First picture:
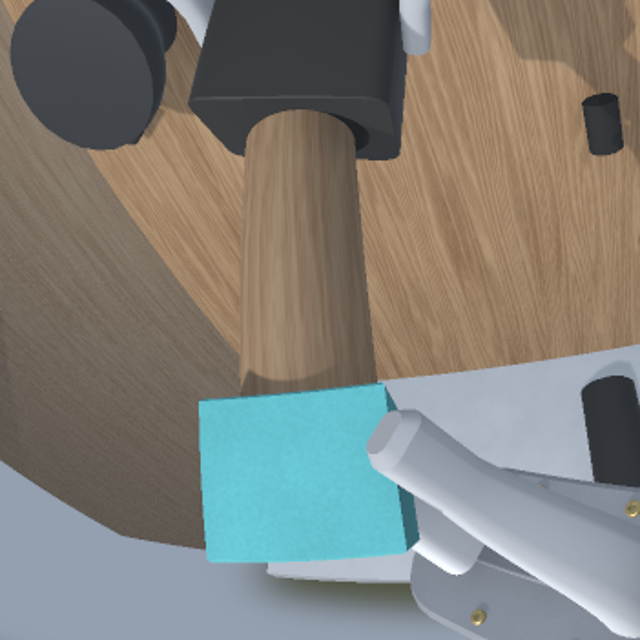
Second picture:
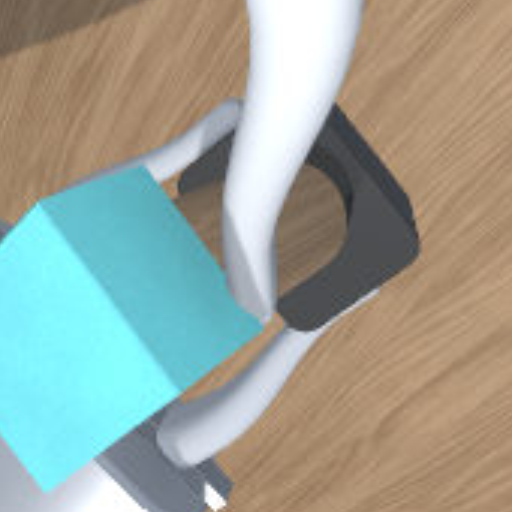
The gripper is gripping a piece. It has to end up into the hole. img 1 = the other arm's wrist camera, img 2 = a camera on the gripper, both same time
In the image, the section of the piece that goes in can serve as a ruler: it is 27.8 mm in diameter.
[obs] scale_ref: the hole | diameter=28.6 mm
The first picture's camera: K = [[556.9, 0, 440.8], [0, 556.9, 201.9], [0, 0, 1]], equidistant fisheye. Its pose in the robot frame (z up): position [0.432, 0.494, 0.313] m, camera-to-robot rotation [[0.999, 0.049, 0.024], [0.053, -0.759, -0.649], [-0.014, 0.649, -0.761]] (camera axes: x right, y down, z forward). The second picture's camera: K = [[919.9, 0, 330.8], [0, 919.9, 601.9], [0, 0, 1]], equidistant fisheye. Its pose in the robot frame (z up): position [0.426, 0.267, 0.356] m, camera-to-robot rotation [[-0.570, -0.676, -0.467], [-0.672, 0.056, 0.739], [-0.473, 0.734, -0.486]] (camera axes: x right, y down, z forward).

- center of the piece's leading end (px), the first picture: (300,146)
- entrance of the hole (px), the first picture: (315,134)
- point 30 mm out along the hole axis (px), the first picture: (302,248)
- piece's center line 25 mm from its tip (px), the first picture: (301,232)
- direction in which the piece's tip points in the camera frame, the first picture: [-0.15, -0.84, 0.52]
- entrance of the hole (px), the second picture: (291,198)
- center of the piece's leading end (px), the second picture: (289,217)
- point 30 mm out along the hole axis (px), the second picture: (280,225)
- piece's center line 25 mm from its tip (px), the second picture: (242,242)
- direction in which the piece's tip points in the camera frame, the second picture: [0.35, -0.55, 0.76]
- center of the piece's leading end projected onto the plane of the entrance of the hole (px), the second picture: (290,213)
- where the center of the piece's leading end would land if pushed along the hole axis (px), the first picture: (302,130)
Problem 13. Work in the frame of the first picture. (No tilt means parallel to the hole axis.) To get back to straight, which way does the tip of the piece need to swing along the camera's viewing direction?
Toward the camera
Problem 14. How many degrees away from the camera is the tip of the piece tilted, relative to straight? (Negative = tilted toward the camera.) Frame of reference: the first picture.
17°
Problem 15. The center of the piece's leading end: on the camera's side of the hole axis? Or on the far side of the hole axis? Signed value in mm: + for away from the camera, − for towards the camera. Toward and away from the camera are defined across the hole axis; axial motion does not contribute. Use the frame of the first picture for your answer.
-1.6
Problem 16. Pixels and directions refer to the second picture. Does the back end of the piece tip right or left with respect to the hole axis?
left
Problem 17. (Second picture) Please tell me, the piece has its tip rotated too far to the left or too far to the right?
Too far to the right.
